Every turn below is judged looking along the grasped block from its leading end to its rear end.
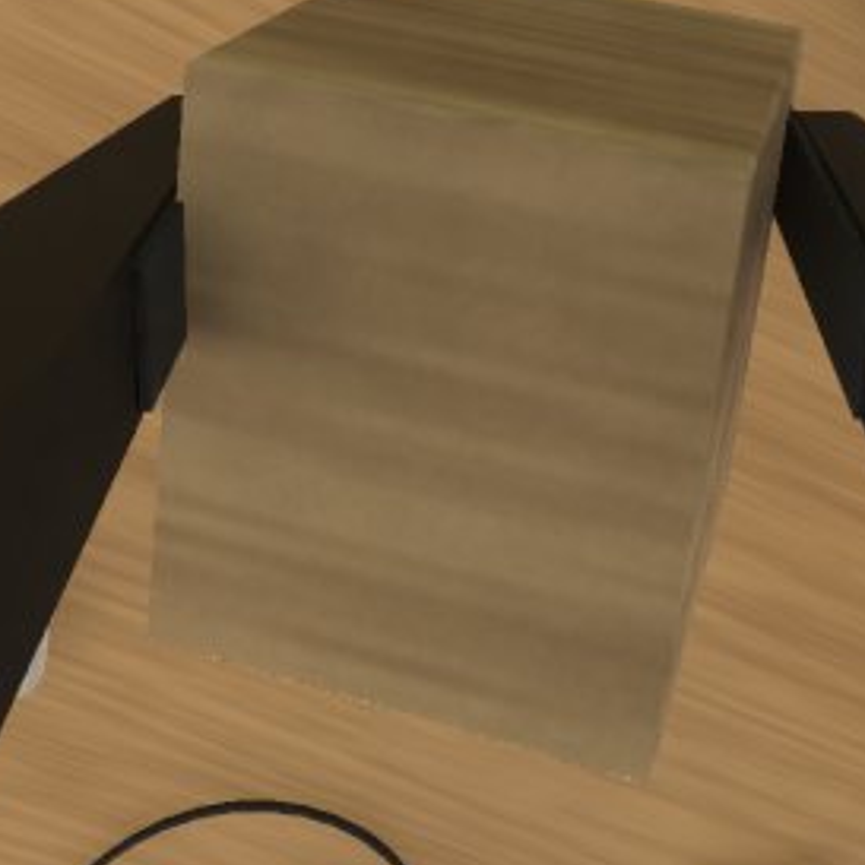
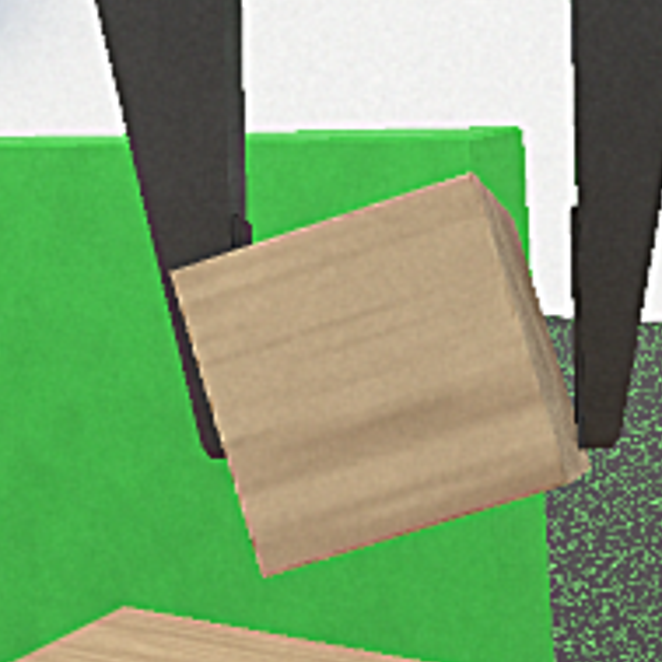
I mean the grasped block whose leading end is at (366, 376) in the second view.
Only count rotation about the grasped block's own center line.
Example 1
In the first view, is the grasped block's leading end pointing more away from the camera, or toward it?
away
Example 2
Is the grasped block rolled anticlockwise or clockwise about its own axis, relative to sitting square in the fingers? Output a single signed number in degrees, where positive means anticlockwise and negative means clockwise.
+15.8
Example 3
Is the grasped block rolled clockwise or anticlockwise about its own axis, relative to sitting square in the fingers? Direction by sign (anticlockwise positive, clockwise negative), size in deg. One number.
+15.8
